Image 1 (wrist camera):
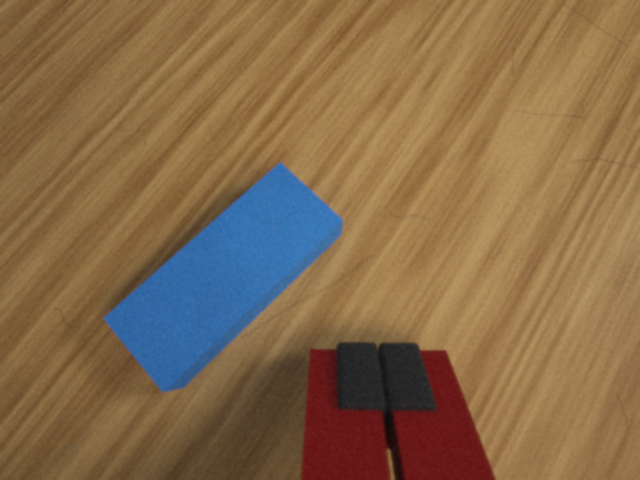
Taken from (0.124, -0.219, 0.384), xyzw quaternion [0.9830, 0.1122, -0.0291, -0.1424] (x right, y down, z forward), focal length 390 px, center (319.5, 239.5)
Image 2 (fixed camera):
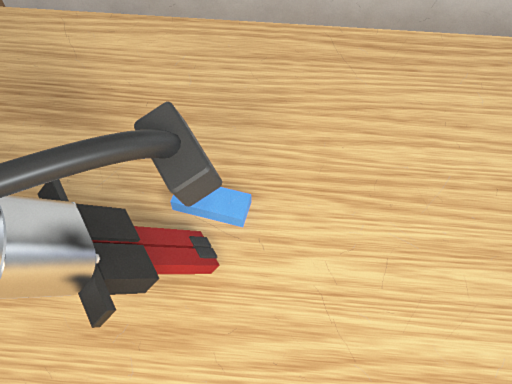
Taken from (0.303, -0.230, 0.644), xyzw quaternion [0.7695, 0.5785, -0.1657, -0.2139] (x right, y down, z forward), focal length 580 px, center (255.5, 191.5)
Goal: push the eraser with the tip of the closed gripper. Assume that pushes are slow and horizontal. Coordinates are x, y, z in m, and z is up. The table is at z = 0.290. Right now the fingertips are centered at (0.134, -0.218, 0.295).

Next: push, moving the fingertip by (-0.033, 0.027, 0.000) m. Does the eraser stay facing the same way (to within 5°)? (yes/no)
no
